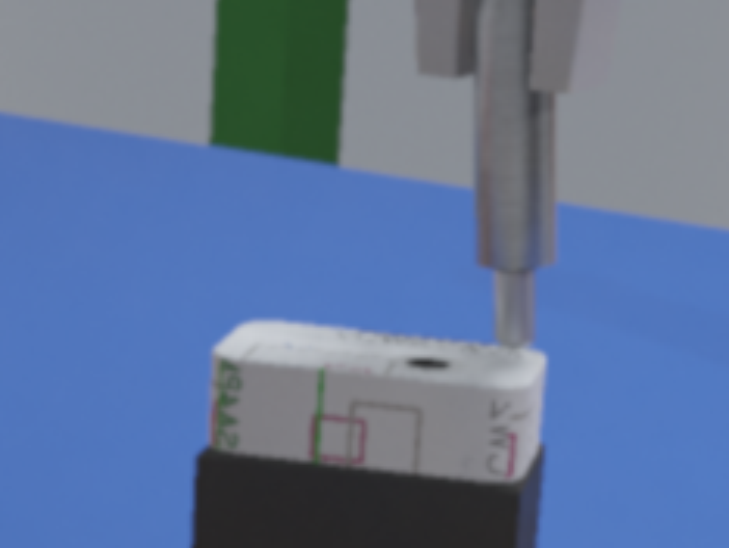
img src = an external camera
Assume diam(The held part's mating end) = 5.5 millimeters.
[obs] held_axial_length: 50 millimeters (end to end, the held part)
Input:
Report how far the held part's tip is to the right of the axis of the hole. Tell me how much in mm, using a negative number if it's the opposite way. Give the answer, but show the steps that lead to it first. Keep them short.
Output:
Tip at [515, 345], hole at [427, 364]
Gap along the axis ≈ 1.7 mm
Pushed straight in, it lands at [514, 357]
Its miss has a component of 85.7 px to the right
Scale that way ≈ 7.67 px/mm
Offset = 85.7 / 7.67 = 11.2 mm
Answer: 11.2
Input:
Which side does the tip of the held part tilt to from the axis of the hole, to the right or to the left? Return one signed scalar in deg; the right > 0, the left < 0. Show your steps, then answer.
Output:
Tip at [515, 345]
30 mm back along its center line: [514, 115]
If it were straight, that would be at [535, 116]
The difference has a component of 20.6 px to the left
At about 7.84 px/mm, that's 20.6 / 7.84 = 2.6 mm
Its upper end leans asin(2.6 / 30) = 5° that way, so its tip points to the right
Answer: 5
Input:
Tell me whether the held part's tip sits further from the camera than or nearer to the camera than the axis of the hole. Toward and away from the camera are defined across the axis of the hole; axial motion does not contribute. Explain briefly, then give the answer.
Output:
Tip at [515, 345], hole at [427, 364]
Gap along the axis ≈ 1.7 mm
Pushed straight in, it lands at [514, 357]
Its miss has a component of 12.3 px further from the camera
Scale that way ≈ 1.76 px/mm
Offset = 12.3 / 1.76 = 7.0 mm
Answer: Further
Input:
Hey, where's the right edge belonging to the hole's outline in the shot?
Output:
[450, 365]
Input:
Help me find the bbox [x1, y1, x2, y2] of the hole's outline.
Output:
[405, 358, 450, 369]
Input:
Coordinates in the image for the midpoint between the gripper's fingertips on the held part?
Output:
[511, 78]
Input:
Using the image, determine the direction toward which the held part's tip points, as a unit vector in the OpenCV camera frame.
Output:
[0.04, 0.95, 0.30]
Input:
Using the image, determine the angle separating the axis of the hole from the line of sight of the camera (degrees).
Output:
77°
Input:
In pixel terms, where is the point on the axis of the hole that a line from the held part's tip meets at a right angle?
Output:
[428, 351]
